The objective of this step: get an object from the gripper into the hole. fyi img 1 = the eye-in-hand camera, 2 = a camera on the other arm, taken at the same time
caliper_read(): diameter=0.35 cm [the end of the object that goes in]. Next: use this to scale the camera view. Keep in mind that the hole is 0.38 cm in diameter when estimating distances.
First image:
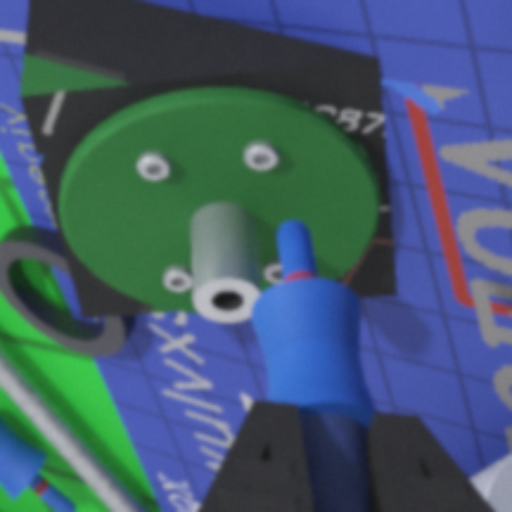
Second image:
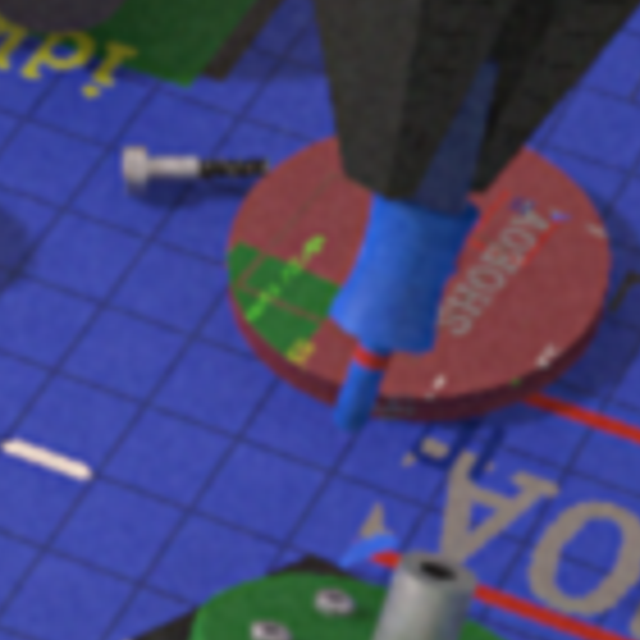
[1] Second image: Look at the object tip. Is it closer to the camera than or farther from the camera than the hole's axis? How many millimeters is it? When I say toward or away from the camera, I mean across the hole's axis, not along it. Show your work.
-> The second image: tip at [347, 426], hole at [438, 571]
The first image: tip at [292, 228], hole at [227, 300]
Let g be the gap along the axis, d the offset away from the second image's camera, and s the offset to the right in the second image
s ≈ -13.2 mm
In the second image it looks 11.0 mm out along the axis: 0.91 g + 0.4 d + 0.01 s = 11.0
In the first image it looks 7.4 mm across the axis (right is positive): 0.89 d + 0.46 s = 7.4
Solving: g = 5.6 mm, d = 15.1 mm
=> farther, 15.1 mm
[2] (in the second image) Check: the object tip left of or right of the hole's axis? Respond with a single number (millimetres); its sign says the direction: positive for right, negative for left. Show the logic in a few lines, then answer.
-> Tip at [347, 426], hole at [438, 571]
Gap along the axis ≈ 5.5 mm
Pushed straight in, it lands at [332, 474]
Its miss has a component of 130.4 px left
Scale that way ≈ 9.92 px/mm
Offset = 130.4 / 9.92 = 13.1 mm
=> -13.1
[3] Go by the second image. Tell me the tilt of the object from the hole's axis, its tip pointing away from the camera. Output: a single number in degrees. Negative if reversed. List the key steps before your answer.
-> Tip at [347, 426]
30 mm back along its center line: [444, 152]
If it were straight, that would be at [433, 151]
The difference has a component of 1.8 px farther from the camera
At about 2.94 px/mm, that's 1.8 / 2.94 = 0.6 mm
Its tail end leans asin(0.6 / 30) = 1° that way, so its tip points closer to the camera
=> -1
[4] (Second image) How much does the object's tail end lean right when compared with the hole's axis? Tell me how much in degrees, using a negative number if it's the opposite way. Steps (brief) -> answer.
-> Tip at [347, 426]
30 mm back along its center line: [444, 152]
If it were straight, that would be at [433, 151]
The difference has a component of 10.6 px right
At about 10.28 px/mm, that's 10.6 / 10.28 = 1.0 mm
Its tail end leans asin(1.0 / 30) = 2° that way, so its tip points left
=> 2
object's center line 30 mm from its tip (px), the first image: [332, 481]
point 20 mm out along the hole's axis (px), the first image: [236, 447]
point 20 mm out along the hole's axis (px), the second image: [500, 389]
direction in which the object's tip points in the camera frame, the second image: [-0.32, 0.83, 0.46]
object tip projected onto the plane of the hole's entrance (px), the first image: [288, 190]
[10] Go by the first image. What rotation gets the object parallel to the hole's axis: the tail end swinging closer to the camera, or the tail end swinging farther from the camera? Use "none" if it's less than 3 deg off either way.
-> none
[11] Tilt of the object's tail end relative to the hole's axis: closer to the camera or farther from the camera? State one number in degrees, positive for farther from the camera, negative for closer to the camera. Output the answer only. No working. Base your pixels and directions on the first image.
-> 1
